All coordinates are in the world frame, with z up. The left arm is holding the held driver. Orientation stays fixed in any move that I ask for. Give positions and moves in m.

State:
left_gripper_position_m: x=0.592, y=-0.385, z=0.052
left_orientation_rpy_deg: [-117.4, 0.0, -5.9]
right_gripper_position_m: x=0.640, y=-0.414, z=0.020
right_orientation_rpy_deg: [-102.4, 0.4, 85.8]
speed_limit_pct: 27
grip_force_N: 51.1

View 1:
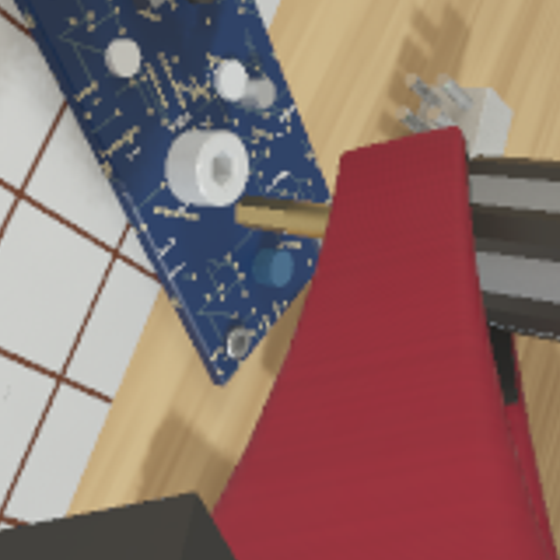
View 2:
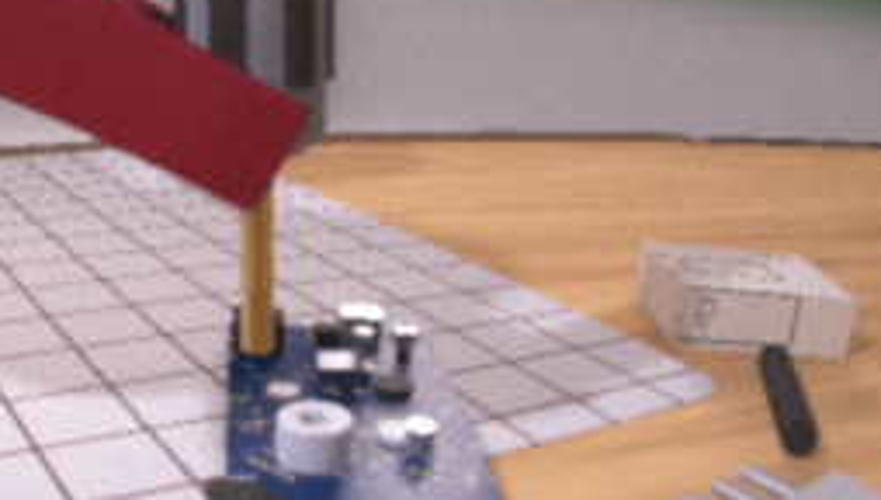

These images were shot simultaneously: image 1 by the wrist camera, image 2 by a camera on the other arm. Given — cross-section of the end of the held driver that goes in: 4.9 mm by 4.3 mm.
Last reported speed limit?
27%
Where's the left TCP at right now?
x=0.592, y=-0.385, z=0.052
